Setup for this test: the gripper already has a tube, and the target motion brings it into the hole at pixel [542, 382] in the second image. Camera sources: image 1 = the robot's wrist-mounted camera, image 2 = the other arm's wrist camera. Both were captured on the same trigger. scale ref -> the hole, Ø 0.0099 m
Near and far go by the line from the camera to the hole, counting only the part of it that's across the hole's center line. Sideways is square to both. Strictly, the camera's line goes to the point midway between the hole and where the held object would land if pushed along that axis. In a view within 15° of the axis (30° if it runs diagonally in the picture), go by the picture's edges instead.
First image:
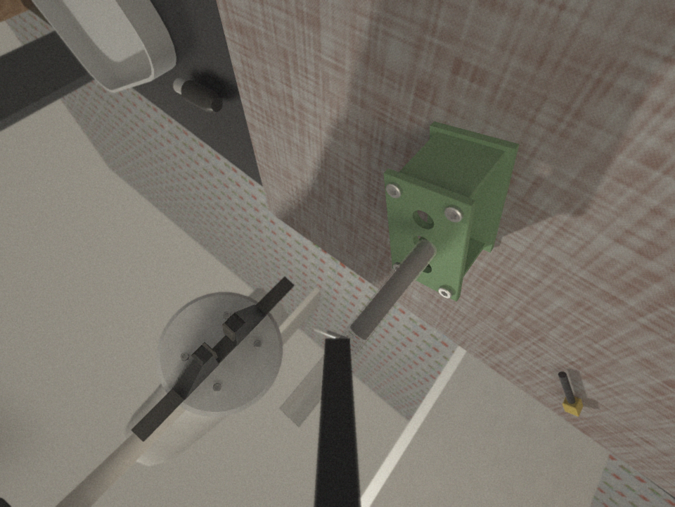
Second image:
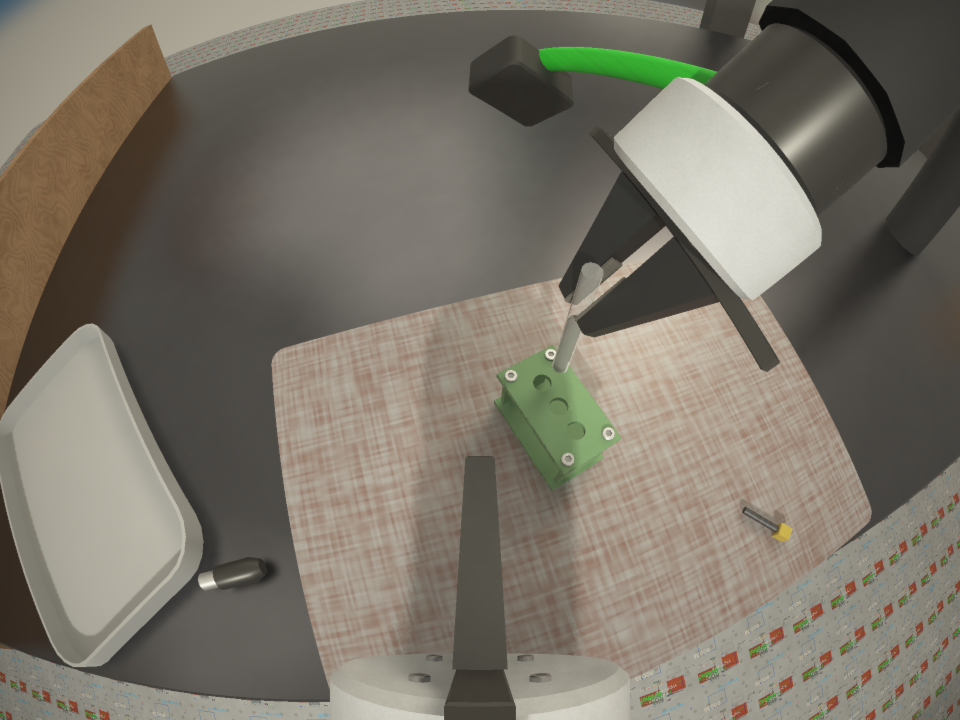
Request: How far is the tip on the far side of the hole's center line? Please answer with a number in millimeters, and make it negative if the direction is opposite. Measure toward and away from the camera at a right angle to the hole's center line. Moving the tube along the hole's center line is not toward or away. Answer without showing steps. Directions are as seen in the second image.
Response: +6

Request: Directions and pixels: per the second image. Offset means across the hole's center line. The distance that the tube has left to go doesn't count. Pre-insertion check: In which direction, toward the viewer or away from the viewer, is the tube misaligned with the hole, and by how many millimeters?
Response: Away from the viewer, 6 mm

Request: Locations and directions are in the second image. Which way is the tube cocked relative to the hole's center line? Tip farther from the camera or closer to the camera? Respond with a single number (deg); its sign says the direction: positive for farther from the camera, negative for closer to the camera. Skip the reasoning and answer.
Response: +2

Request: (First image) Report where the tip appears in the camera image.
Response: (428, 246)

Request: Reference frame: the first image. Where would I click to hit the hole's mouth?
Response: (423, 220)

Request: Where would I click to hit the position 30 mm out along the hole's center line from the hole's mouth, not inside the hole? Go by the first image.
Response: (379, 271)

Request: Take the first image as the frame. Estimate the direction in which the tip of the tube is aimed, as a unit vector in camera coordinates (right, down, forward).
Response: [0.64, -0.68, 0.37]

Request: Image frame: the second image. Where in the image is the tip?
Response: (559, 367)

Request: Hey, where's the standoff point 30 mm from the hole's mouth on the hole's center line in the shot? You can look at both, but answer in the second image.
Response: (550, 354)

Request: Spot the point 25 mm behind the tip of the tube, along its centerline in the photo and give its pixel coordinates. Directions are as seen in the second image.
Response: (568, 343)

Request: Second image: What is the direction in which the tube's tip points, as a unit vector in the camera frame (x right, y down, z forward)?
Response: [0.00, 0.46, 0.89]

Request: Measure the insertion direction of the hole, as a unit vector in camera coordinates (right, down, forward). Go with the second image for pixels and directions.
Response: [-0.01, 0.49, 0.87]

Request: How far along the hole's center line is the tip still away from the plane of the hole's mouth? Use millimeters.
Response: 10 mm

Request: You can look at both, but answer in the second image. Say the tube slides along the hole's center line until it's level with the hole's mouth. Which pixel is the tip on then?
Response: (556, 376)

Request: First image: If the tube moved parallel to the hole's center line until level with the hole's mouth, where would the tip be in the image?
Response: (441, 229)
